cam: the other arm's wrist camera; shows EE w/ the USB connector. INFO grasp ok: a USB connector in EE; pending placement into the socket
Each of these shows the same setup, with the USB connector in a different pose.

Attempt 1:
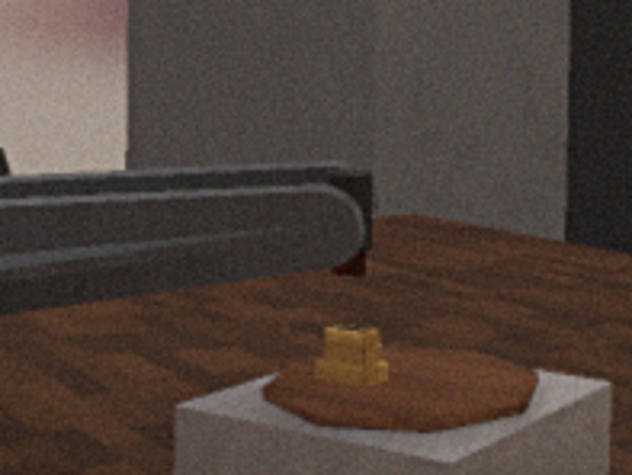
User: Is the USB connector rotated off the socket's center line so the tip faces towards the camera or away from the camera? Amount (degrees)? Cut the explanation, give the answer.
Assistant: away, 6°

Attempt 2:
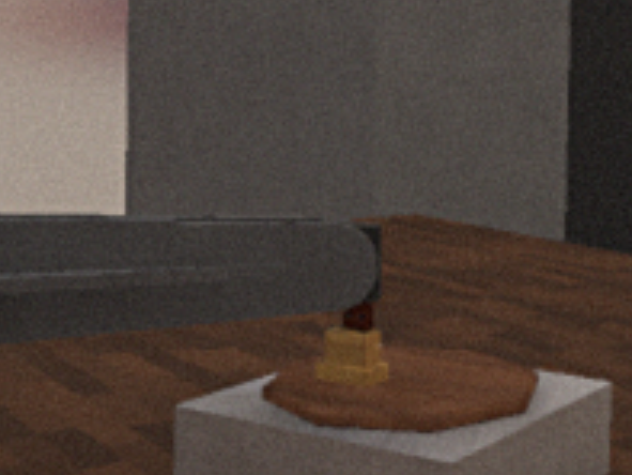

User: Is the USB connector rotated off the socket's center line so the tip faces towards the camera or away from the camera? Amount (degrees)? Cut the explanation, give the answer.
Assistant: 0°

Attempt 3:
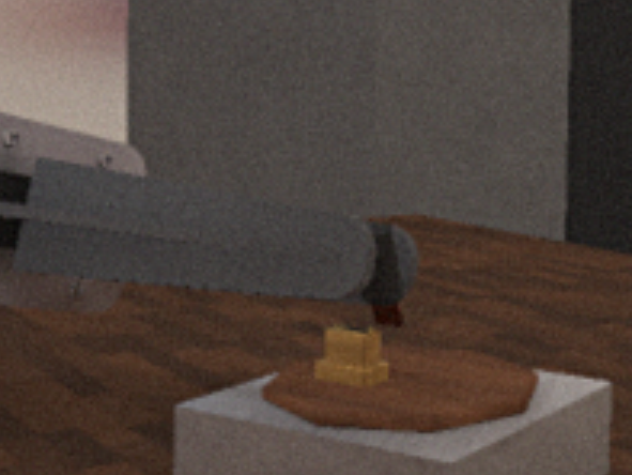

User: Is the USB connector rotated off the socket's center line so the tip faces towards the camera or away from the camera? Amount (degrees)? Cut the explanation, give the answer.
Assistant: away, 15°

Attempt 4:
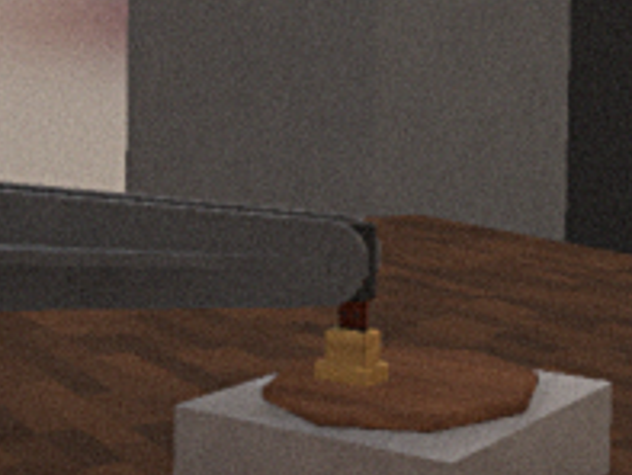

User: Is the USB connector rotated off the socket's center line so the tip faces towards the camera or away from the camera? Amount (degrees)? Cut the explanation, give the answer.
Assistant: 0°

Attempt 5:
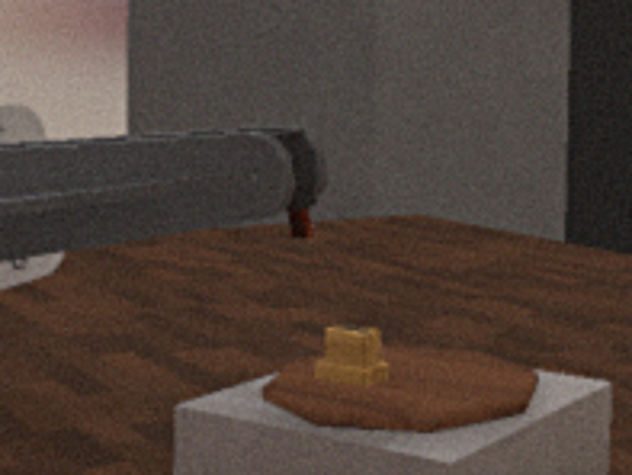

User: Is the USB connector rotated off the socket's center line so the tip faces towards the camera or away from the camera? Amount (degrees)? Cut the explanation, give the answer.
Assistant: 0°

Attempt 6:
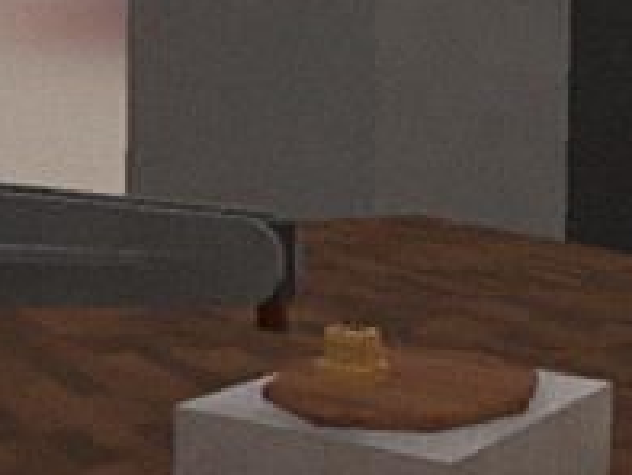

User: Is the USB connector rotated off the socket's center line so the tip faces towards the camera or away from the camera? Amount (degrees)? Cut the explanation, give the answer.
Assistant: 0°

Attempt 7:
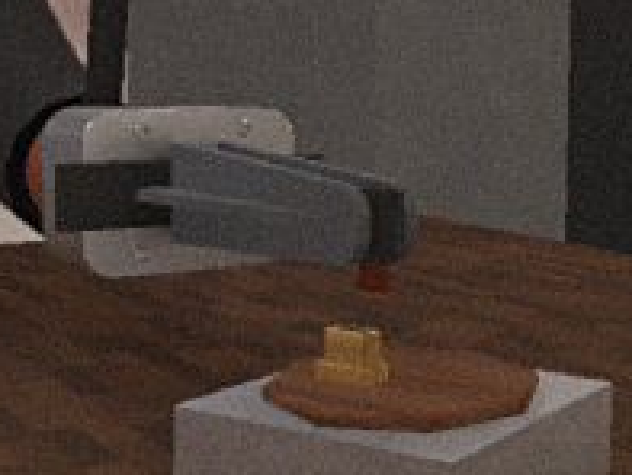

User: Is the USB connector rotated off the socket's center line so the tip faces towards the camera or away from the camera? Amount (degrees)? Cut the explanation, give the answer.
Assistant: towards, 6°
